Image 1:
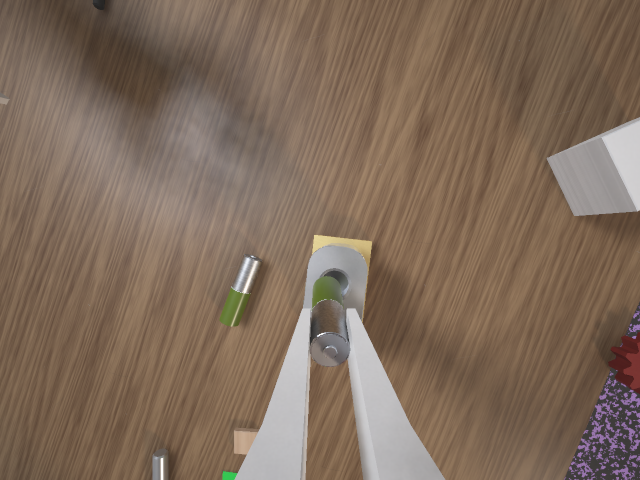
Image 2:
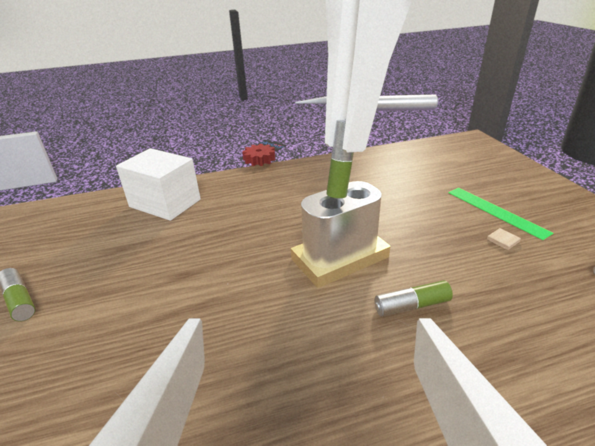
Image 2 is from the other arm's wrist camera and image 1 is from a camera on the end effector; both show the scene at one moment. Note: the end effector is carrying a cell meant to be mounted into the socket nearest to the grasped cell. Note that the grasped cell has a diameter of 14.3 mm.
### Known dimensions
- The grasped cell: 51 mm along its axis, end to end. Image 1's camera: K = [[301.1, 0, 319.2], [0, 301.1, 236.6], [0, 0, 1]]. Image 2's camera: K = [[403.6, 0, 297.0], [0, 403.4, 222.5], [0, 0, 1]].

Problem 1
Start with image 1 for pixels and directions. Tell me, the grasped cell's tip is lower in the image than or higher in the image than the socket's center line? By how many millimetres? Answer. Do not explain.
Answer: 0.8 mm lower

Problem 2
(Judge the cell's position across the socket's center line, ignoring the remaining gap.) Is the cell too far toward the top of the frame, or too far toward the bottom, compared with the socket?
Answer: Too far toward the bottom

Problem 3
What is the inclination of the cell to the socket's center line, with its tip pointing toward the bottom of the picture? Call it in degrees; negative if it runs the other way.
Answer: -15

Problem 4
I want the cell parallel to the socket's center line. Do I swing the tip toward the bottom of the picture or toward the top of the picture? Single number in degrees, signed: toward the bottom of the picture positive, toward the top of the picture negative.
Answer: 15

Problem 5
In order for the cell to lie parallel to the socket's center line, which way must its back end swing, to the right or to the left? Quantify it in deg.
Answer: 6° left

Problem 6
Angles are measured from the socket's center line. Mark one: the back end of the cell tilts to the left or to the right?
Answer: right

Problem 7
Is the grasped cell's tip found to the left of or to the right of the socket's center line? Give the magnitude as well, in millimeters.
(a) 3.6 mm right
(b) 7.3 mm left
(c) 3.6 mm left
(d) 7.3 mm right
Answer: c
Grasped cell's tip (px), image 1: (326, 288)
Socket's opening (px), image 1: (334, 285)
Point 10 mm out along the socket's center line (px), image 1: (333, 288)
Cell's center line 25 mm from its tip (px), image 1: (328, 314)
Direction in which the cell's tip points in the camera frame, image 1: [0.00, -0.26, 0.96]
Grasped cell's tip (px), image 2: (336, 195)
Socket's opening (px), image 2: (332, 202)
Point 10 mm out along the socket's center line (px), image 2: (332, 189)
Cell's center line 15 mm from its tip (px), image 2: (339, 174)
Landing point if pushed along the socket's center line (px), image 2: (336, 203)
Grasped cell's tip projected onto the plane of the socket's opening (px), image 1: (327, 286)

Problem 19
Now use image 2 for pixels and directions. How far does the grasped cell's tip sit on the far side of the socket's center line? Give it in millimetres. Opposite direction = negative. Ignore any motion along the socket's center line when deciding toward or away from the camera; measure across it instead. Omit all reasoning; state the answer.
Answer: -2.1

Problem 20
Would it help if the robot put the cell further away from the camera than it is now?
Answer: Yes

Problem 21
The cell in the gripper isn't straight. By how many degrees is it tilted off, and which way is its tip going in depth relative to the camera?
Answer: 14°, tip toward the camera
